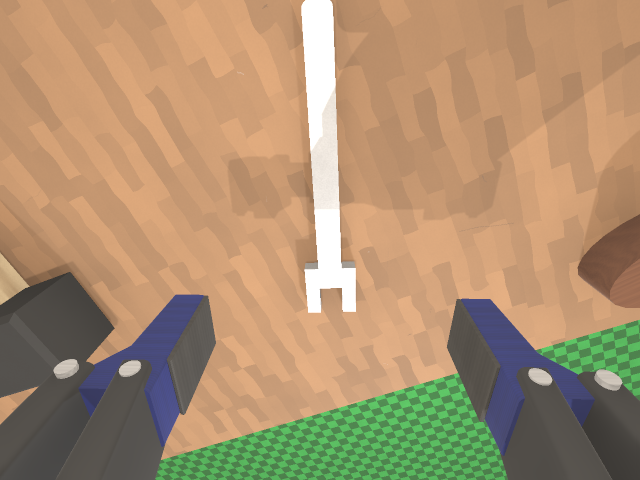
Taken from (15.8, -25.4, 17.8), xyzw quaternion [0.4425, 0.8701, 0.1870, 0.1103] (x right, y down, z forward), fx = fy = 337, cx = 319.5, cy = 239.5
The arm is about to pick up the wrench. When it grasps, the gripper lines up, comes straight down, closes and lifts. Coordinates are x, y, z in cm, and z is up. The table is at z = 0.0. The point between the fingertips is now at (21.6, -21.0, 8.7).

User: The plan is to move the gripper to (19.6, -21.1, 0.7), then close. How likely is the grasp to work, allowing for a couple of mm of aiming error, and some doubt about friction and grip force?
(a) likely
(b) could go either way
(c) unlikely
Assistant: b

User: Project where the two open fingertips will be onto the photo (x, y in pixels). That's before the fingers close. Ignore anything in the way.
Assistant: (276, 198) and (428, 199)
